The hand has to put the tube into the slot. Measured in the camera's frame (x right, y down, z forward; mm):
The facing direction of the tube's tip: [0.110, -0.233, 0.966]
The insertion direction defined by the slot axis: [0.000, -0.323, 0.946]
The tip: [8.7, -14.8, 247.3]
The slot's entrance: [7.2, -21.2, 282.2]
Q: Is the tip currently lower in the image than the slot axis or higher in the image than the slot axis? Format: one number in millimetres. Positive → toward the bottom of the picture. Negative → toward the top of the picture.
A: -5.2
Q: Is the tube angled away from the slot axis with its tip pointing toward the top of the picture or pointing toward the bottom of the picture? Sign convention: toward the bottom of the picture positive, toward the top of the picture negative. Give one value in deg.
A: 5
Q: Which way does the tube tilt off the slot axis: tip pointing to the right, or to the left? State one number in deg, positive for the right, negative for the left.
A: 6
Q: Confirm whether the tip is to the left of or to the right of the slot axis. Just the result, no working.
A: right
